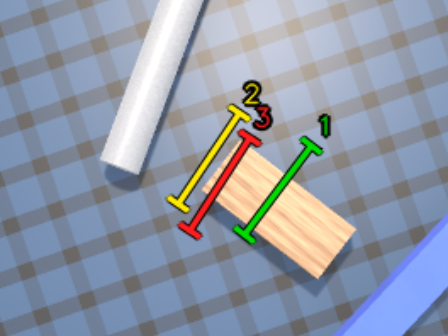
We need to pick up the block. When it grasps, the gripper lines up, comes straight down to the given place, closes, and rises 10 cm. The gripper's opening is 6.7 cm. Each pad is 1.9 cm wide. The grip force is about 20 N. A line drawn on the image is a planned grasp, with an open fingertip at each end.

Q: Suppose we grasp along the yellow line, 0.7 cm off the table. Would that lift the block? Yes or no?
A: No
